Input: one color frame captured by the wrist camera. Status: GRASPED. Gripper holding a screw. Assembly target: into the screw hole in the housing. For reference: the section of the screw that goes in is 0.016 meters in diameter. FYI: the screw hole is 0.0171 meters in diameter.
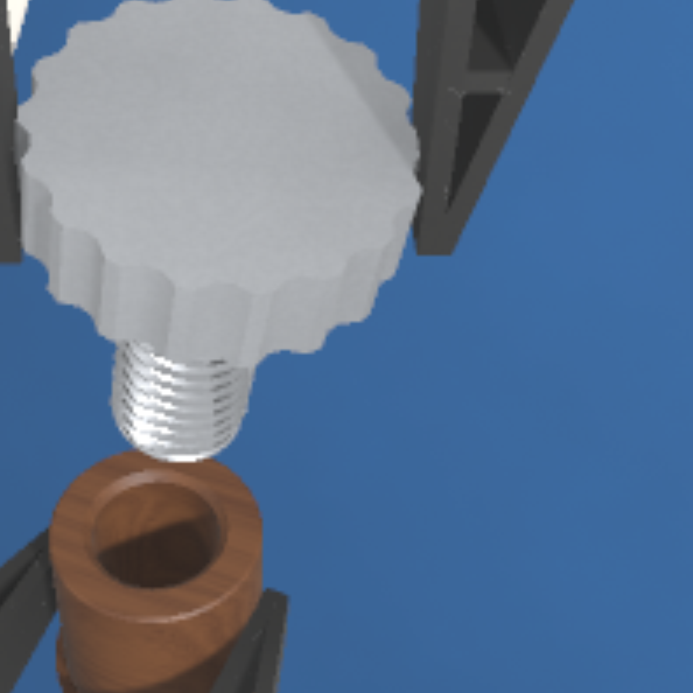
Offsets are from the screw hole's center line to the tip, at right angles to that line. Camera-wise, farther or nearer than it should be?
Nearer
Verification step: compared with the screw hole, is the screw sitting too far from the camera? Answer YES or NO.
NO
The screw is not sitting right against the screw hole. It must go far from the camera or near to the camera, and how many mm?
Far from the camera, by 4.4 mm.
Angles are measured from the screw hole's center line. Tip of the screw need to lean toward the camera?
Yes
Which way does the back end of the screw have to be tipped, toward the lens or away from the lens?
Away from the lens
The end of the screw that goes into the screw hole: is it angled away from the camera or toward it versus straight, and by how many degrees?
Away from the camera, 9.0°
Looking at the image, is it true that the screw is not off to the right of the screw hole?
No
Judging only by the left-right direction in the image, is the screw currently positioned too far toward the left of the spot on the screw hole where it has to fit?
No
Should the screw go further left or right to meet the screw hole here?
left
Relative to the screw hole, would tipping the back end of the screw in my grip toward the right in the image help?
No
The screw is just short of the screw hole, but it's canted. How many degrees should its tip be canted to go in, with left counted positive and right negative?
-6.6°
